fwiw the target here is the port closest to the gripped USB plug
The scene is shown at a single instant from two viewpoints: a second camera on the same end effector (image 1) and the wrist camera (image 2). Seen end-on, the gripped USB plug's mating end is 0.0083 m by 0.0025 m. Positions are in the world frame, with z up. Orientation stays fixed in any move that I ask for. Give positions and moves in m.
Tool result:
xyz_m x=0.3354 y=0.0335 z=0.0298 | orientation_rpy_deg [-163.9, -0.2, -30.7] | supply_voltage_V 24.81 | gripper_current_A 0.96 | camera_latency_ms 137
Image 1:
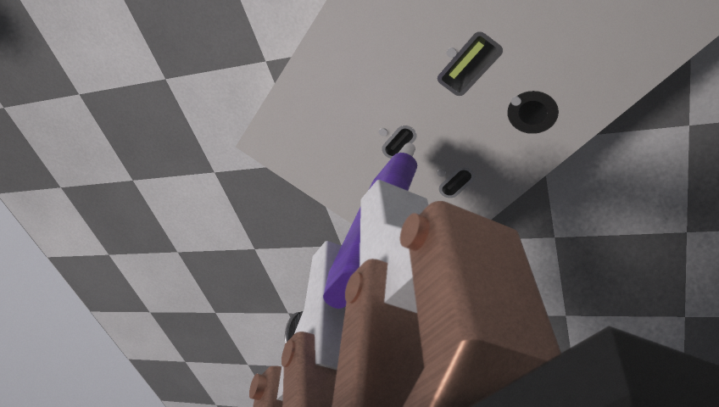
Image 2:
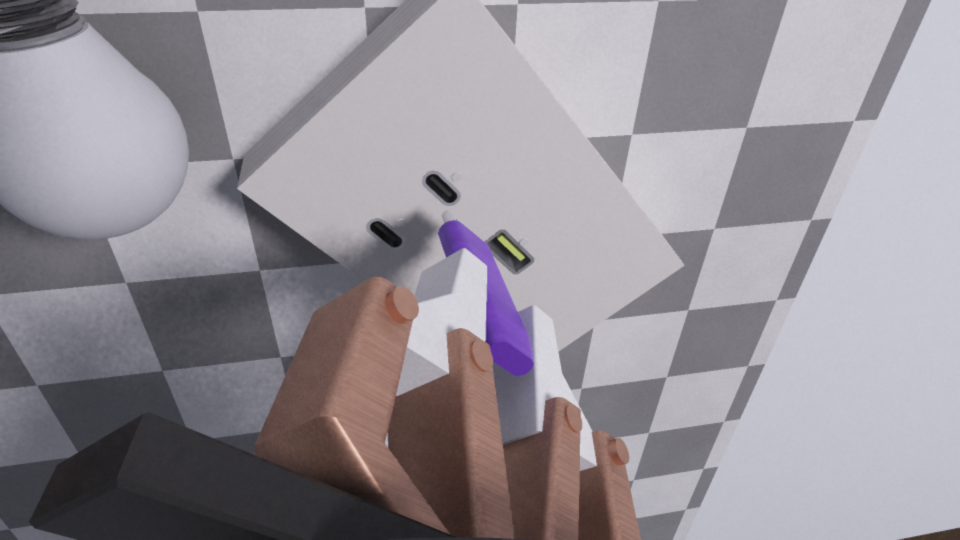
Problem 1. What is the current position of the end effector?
x=0.3354 y=0.0335 z=0.0298
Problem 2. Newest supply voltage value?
24.81 V
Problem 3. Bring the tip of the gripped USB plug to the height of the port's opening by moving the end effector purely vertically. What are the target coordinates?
x=0.3354 y=0.0335 z=0.0212
